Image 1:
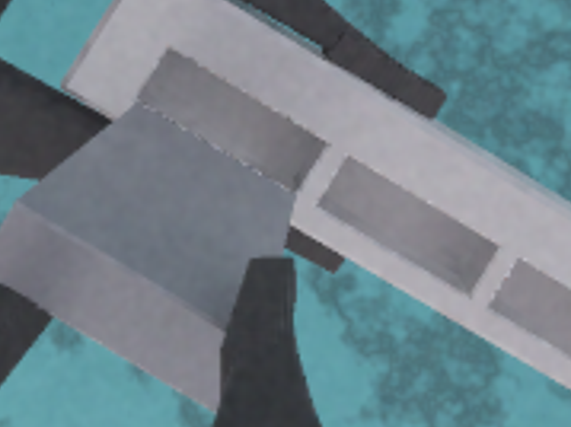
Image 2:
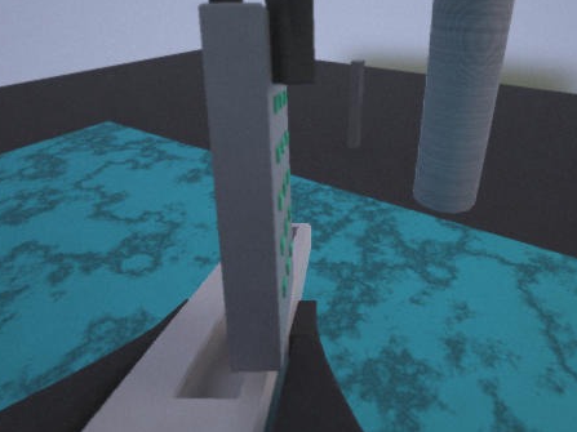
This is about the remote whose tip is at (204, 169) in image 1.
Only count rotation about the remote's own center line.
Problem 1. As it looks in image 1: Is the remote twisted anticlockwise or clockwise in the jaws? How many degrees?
31.6° clockwise
